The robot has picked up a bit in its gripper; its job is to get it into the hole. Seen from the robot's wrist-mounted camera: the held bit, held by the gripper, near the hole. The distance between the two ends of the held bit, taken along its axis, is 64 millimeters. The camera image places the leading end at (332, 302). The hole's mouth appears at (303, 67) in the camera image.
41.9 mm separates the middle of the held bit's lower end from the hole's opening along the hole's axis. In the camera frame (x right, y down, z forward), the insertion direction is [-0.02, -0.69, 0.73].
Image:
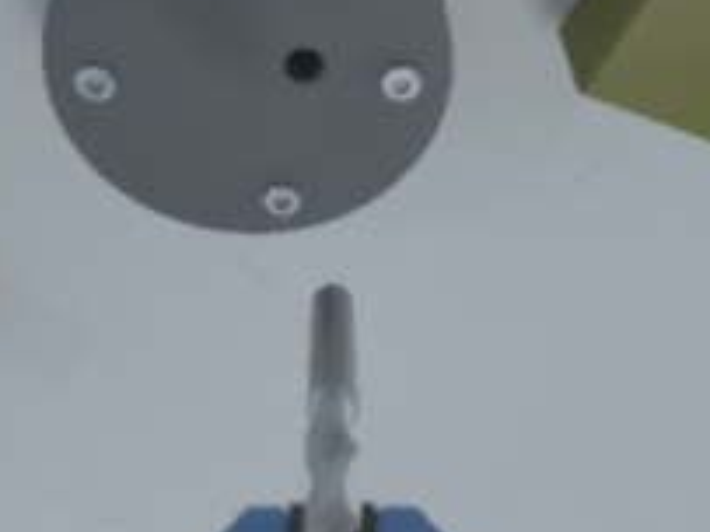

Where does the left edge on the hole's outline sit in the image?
(284, 67)
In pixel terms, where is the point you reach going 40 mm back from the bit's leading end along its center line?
(332, 469)
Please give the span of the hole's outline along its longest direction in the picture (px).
39 px
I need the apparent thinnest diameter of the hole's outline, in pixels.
33 px
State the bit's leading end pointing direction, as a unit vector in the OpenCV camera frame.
[0.00, -0.38, 0.93]
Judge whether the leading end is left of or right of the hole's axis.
right
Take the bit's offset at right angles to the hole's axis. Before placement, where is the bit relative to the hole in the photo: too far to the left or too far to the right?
It's too far to the right.
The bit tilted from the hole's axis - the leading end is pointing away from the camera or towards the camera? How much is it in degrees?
away, 21 degrees
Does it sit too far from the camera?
Yes.
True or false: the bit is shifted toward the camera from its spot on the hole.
False
